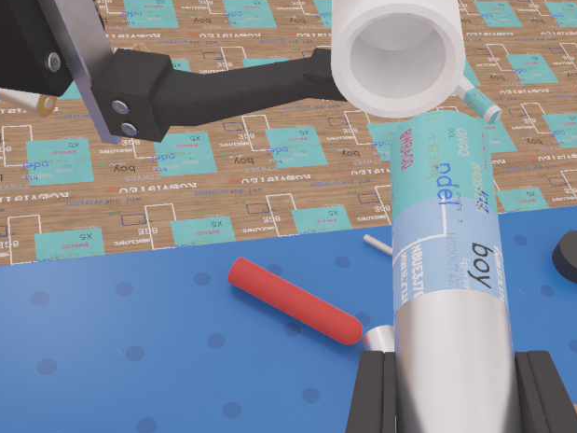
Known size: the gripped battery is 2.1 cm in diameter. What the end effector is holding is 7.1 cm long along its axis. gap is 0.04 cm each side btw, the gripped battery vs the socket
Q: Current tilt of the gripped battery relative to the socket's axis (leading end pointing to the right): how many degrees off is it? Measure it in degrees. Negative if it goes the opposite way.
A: 1
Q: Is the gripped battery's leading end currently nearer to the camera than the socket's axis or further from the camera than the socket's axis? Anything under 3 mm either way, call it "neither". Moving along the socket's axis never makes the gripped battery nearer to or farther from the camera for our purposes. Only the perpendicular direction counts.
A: Further
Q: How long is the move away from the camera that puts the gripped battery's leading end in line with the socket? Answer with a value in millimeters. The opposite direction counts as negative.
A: -6
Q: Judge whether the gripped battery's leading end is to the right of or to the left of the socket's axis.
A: Right
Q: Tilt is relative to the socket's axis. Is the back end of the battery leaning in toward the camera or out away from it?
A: away
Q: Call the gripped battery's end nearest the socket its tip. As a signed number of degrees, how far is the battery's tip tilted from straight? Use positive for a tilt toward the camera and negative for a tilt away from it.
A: +3°
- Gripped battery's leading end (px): [439, 146]
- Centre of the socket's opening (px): [398, 65]
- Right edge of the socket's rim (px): [446, 59]
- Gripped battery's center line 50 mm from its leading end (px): [453, 355]
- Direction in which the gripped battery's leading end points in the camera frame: [-0.01, -0.87, 0.49]
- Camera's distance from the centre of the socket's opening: 16.7 cm
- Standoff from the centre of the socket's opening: 21 mm
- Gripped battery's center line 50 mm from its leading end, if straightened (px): [460, 348]
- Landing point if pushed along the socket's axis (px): [432, 81]
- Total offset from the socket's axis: 9 mm
